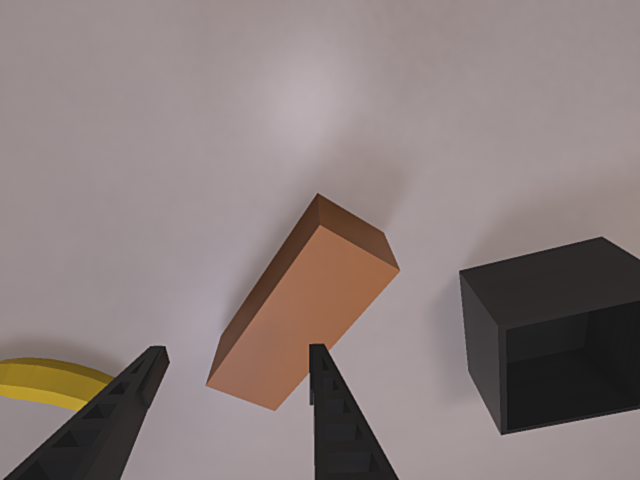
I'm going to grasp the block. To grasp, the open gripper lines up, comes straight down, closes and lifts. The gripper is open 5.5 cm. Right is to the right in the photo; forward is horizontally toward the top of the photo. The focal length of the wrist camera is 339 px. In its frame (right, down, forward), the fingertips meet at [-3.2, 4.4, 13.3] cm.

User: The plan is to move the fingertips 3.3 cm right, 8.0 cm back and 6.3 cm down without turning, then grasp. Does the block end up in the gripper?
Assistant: No.

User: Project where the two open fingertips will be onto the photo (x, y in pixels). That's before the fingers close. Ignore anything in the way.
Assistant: [277, 365] and [358, 363]

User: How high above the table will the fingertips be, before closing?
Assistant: 1.6 cm
